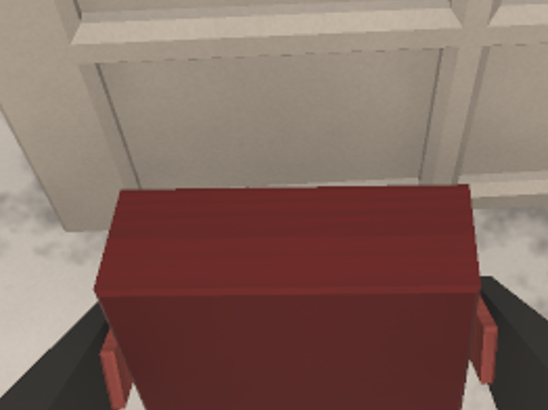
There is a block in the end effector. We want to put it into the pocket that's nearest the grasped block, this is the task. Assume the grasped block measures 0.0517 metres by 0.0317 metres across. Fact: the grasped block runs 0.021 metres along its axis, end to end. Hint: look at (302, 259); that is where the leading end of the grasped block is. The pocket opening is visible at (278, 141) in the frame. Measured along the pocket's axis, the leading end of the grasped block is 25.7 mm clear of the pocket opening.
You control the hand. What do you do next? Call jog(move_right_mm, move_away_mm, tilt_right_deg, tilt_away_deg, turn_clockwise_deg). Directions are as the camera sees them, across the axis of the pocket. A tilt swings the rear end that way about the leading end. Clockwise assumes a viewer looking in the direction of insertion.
jog(-2.7, 1.1, 6, 12, 3)
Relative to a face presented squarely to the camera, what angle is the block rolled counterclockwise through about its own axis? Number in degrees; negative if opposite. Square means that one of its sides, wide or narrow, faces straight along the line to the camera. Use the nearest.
7.1
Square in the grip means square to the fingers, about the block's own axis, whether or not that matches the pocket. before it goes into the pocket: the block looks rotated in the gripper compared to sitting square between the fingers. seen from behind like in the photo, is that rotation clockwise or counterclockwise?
counterclockwise
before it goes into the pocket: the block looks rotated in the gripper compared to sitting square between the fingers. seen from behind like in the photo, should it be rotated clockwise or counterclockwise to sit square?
clockwise
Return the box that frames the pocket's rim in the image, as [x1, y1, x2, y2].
[94, 57, 444, 209]
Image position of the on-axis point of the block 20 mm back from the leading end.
(295, 356)
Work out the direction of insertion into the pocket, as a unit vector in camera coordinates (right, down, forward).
[-0.08, -0.91, 0.40]
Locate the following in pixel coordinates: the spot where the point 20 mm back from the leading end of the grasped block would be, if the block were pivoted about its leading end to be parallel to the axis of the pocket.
(310, 370)
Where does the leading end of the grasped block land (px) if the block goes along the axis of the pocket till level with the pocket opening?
(293, 136)
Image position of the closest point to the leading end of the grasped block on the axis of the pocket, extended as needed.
(285, 264)
